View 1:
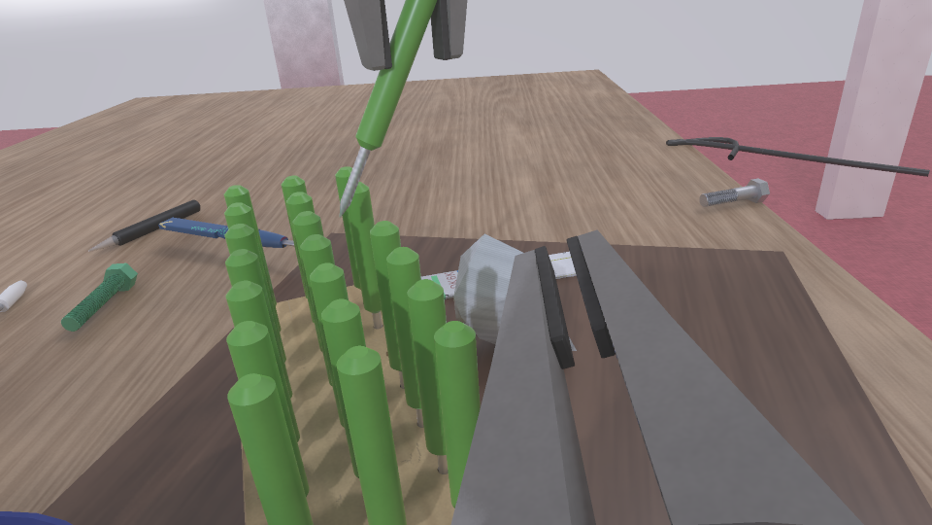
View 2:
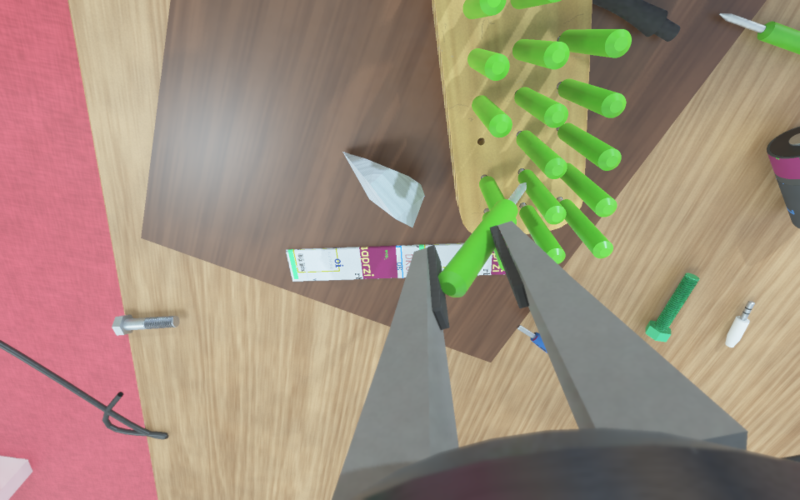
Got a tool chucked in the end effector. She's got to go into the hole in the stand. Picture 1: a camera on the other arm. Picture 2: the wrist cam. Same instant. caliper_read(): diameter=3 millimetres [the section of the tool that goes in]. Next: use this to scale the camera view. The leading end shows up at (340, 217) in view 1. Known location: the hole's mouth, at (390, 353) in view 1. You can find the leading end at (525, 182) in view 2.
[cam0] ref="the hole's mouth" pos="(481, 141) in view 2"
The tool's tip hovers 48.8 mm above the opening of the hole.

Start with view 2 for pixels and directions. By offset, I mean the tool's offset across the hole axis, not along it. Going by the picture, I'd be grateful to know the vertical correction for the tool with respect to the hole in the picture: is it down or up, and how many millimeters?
Up, 2.9 mm
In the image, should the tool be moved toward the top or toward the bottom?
Top
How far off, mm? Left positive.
-8.9 mm
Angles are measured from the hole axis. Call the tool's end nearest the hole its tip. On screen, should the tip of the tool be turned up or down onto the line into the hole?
down
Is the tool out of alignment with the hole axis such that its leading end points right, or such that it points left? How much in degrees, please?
right, 28°
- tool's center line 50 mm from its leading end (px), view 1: (402, 51)
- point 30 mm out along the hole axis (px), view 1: (379, 273)
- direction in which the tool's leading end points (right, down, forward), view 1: [-0.40, 0.88, 0.27]
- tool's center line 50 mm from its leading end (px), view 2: (476, 250)
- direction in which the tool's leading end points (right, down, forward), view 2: [0.50, -0.49, 0.72]
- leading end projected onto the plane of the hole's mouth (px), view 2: (499, 147)
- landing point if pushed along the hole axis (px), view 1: (363, 352)
